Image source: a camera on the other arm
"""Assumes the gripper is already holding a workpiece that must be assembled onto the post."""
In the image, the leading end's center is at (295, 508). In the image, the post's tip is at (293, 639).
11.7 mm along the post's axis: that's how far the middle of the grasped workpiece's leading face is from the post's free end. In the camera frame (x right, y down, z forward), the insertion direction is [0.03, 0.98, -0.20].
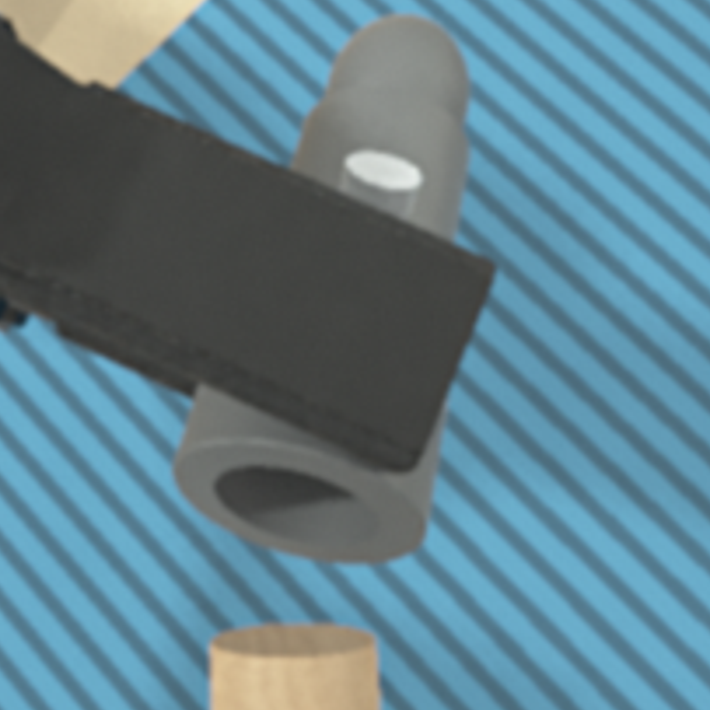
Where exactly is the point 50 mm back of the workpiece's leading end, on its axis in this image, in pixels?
(390, 124)
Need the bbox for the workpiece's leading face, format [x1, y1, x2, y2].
[171, 441, 425, 566]
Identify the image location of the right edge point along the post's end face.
(375, 637)
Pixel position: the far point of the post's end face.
(292, 623)
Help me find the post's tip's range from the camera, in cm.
10.8 cm
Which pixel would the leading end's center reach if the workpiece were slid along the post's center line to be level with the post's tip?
(300, 642)
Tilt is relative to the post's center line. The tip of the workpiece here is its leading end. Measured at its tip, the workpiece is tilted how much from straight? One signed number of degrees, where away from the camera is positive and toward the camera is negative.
-29°
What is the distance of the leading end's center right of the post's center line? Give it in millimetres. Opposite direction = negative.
1
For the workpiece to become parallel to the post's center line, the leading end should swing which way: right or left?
right
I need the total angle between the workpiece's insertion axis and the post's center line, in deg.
32°
